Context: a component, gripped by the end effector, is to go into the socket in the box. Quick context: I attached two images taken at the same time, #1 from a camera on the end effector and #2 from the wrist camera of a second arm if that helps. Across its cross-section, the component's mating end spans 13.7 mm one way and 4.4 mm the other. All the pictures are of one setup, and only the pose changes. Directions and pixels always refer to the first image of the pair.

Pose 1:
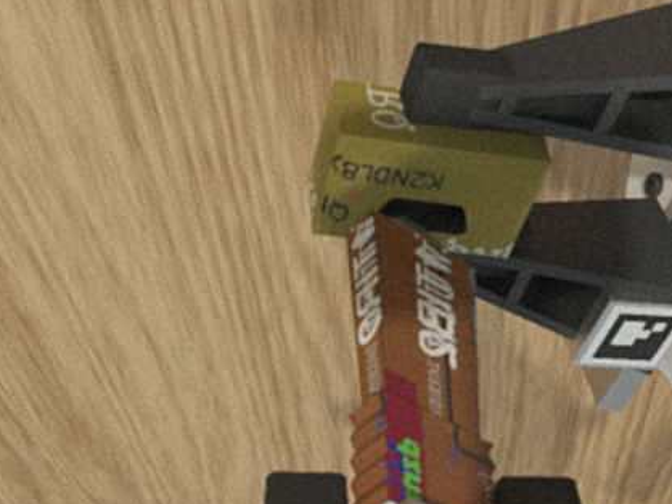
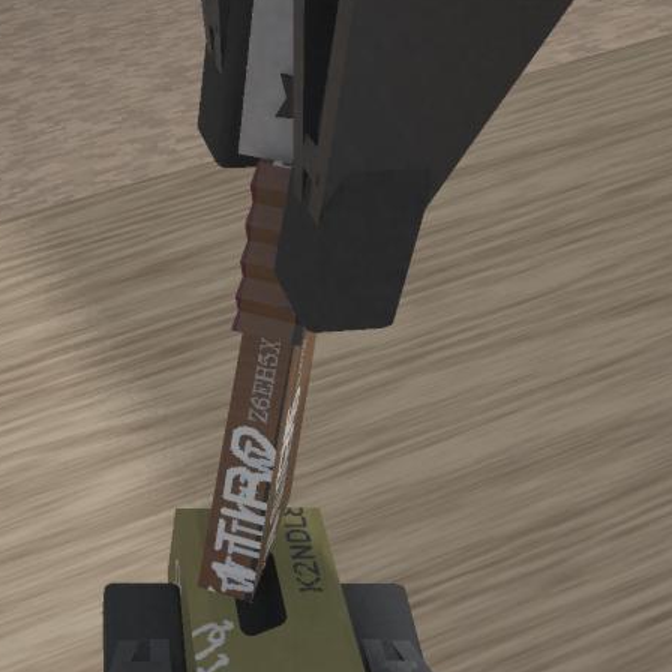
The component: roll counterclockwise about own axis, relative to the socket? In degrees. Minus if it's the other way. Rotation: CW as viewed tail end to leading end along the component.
-24
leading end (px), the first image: (409, 225)
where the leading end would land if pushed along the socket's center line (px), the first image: (409, 223)
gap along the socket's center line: 0.6 mm

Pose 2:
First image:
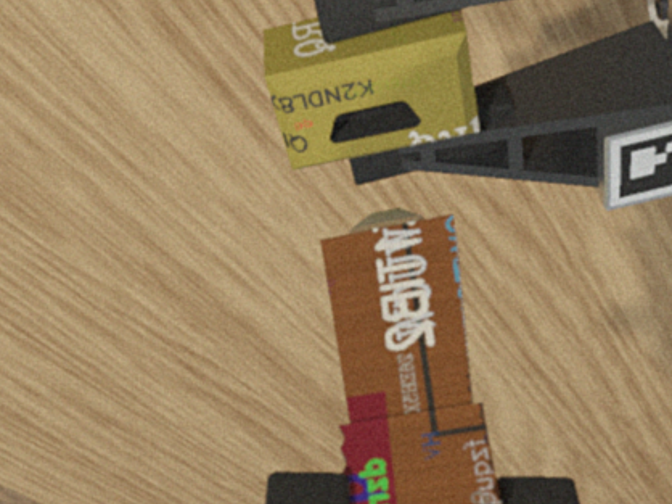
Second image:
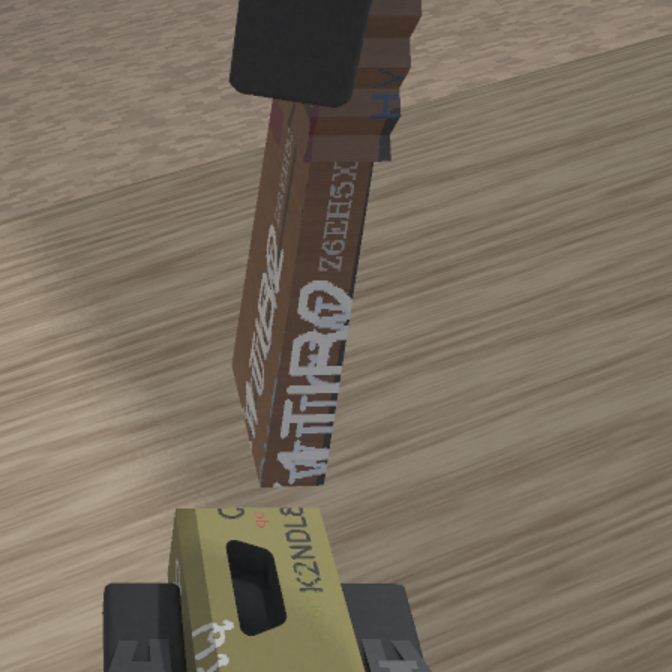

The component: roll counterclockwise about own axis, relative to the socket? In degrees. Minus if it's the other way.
0
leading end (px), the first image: (385, 214)
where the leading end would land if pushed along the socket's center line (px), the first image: (374, 129)
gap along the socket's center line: 21.1 mm

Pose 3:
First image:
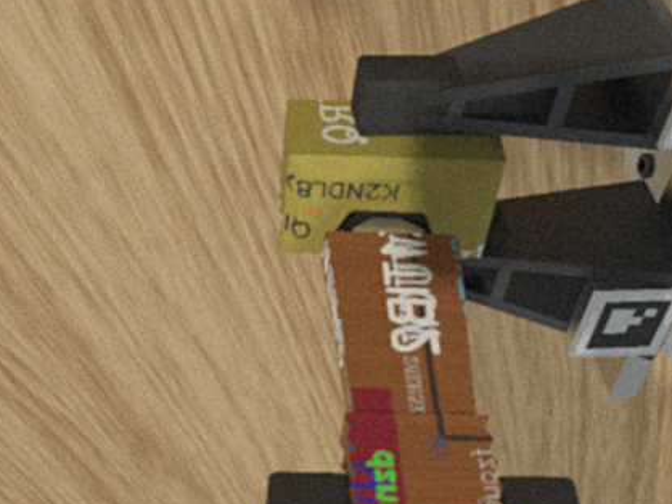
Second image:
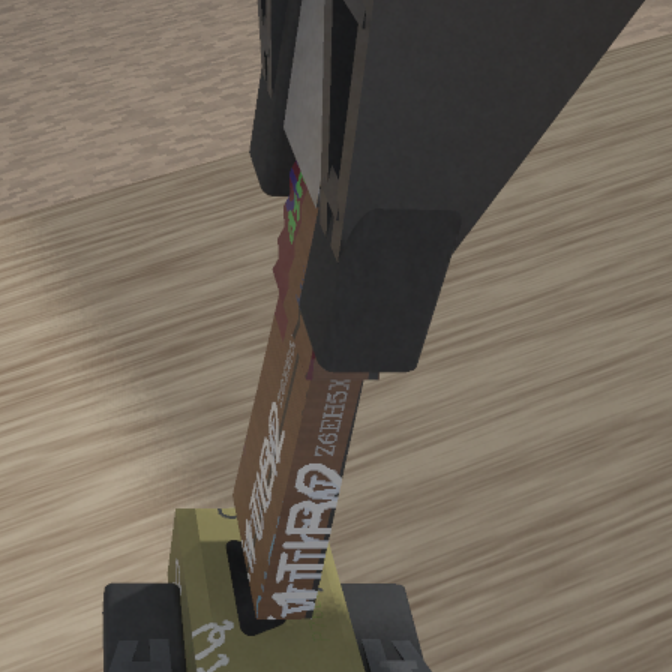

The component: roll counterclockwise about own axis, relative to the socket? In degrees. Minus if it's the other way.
0
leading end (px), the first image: (385, 222)
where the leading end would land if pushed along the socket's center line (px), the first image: (385, 221)
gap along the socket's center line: 0.2 mm

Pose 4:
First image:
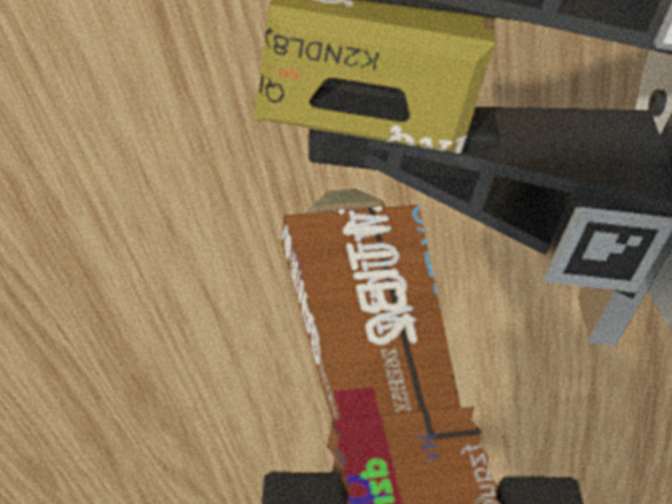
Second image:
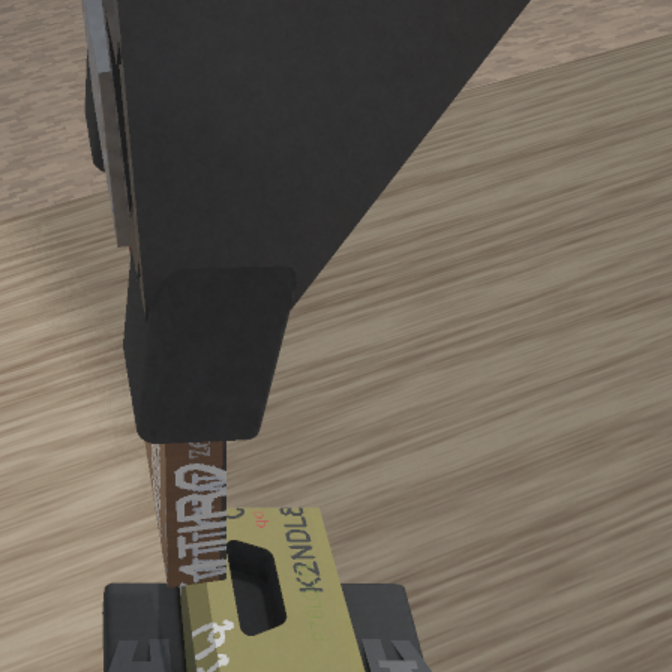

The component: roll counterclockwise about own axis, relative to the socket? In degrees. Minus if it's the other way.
4
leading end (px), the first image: (341, 193)
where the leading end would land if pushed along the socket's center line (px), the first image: (345, 151)
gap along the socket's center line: 10.1 mm
